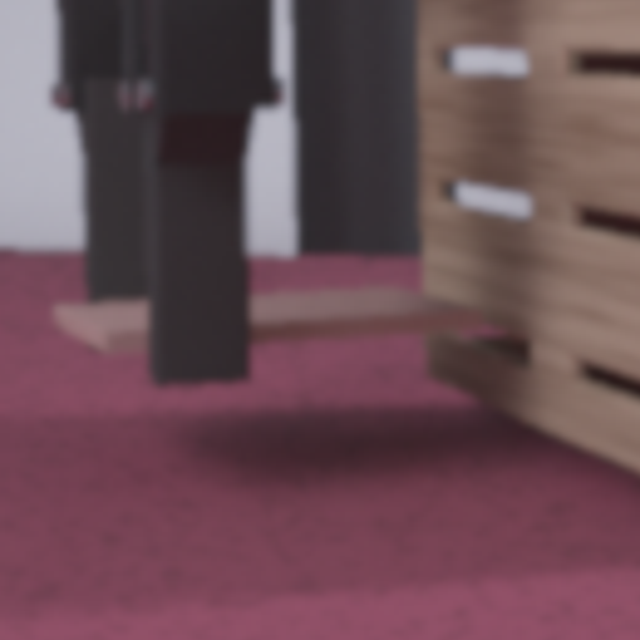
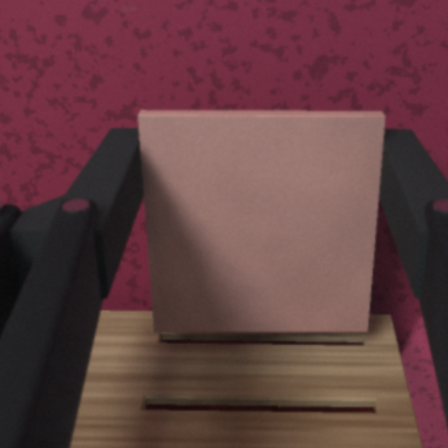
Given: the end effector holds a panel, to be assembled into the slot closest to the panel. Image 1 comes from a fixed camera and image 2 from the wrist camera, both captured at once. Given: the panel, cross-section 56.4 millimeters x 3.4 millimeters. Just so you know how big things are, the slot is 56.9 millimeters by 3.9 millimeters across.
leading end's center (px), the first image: (436,307)
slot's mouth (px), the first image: (480,337)
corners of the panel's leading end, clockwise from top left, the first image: (394,287), (483,309), (483,329), (395,305)
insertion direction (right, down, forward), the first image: [0.93, -0.02, 0.36]
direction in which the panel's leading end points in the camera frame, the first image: [0.93, -0.02, 0.36]
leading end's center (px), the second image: (261,328)
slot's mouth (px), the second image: (262,338)
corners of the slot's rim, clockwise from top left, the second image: (161,332), (363,335), (365,344), (159,341)
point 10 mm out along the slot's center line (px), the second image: (262,308)
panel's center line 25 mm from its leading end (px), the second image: (261,248)
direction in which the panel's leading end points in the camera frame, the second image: [-0.01, 0.92, 0.39]
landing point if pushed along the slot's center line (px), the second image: (260,352)
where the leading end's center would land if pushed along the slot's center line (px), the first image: (480,304)

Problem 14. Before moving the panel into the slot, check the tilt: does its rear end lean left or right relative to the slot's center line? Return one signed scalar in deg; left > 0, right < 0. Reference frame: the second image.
0

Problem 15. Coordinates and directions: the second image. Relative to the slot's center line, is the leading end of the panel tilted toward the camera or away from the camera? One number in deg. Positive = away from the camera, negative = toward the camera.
0
